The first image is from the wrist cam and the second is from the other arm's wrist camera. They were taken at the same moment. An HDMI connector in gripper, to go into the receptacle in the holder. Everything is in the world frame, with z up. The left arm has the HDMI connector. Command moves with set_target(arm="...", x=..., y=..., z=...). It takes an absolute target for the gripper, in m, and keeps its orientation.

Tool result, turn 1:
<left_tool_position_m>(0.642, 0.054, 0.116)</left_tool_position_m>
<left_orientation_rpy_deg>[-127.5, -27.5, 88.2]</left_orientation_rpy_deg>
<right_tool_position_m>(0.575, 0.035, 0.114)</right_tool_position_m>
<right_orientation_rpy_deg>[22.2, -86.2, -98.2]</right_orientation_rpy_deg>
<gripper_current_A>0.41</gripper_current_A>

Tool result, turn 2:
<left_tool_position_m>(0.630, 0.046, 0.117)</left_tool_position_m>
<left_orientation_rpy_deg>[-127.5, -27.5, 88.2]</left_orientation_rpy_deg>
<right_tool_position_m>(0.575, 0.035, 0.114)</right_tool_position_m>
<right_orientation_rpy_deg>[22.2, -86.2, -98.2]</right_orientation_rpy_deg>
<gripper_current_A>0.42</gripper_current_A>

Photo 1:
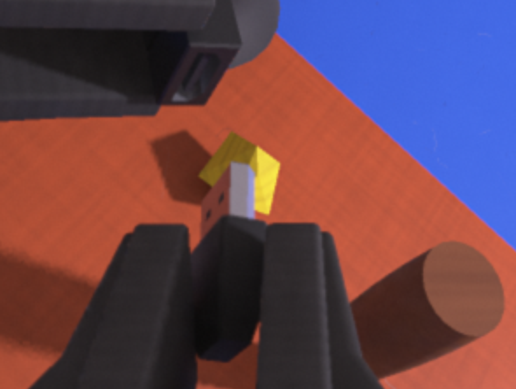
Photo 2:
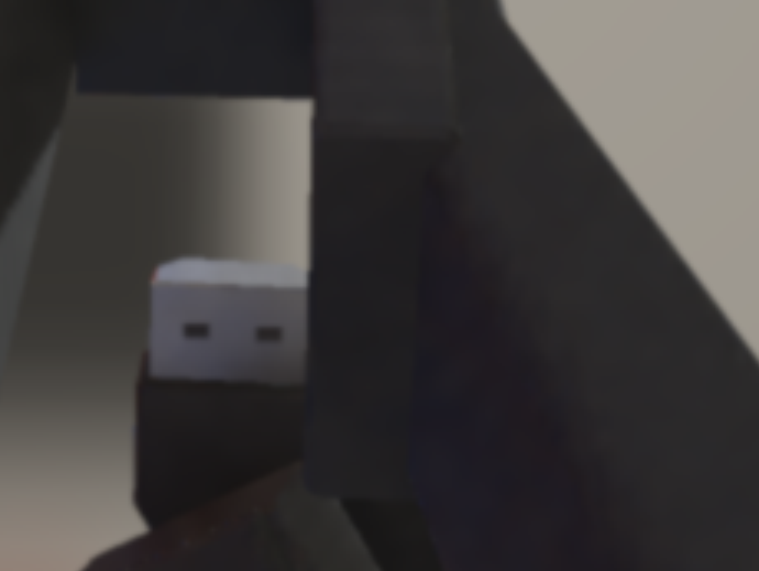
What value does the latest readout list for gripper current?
0.42 A

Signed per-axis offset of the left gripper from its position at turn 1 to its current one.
(-0.012, -0.008, 0.001)
